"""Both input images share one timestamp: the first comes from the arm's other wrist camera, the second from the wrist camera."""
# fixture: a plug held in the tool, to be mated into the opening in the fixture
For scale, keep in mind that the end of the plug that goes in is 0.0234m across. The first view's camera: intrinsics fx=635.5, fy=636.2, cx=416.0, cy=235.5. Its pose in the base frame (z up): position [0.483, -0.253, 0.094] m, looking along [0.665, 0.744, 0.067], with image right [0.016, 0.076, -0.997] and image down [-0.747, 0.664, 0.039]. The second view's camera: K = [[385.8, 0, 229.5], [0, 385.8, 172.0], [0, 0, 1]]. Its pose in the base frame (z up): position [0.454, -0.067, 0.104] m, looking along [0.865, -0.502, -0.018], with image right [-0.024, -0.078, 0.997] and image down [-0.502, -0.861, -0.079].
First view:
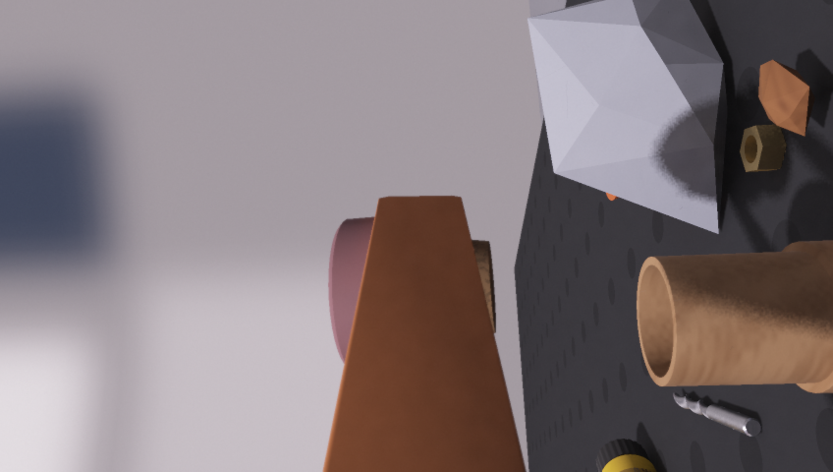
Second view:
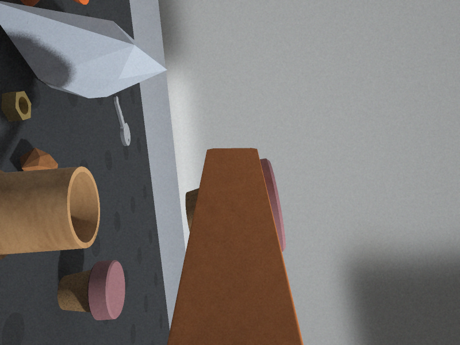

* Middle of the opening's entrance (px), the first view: [654, 320]
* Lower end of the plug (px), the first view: [492, 286]
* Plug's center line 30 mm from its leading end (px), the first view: [351, 295]
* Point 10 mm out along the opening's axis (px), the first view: [606, 322]
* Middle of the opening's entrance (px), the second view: [85, 206]
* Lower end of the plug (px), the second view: [191, 218]
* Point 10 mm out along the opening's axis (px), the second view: [115, 204]
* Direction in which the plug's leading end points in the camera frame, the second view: [-0.98, 0.17, 0.03]
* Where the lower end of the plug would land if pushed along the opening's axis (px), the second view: [95, 226]
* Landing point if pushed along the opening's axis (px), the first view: [661, 281]
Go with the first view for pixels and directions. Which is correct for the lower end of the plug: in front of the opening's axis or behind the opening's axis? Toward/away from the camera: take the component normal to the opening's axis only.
In front
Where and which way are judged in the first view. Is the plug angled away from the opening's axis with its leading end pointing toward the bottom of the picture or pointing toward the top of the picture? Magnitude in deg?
Up, 1°
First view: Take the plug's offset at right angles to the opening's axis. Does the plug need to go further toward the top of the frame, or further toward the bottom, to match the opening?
Further toward the bottom
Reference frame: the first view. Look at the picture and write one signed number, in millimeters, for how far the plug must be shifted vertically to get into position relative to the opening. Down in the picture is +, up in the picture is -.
+8 mm
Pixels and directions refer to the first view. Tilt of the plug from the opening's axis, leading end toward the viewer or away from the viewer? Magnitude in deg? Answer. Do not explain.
Toward, 5°
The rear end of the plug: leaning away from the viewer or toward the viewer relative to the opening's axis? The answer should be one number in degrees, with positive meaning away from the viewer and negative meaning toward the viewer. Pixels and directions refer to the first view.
+5
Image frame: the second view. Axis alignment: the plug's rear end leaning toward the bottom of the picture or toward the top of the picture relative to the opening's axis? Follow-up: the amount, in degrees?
Up, 5°
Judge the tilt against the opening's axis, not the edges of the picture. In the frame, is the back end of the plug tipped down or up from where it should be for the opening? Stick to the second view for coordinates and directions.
up
